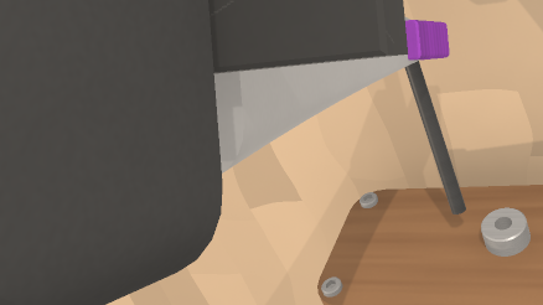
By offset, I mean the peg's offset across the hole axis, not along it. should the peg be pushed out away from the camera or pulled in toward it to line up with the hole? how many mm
pulled in toward the camera, 6.2 mm

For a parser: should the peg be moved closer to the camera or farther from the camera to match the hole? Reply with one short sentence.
It should be moved closer to the camera.

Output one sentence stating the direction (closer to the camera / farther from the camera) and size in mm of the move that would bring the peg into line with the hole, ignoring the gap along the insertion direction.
Move it 6.2 mm closer to the camera.

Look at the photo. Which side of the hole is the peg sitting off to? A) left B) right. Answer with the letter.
A

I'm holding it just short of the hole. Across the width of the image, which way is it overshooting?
To the left.

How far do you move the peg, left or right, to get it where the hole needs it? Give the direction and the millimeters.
10.3 mm right

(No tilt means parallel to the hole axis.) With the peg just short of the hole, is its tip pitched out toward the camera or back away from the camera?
Out toward the camera

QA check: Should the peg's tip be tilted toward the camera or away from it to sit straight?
The tip should be tilted 15° away from the camera.

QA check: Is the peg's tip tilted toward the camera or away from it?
The tip is tilted 15° toward the camera.
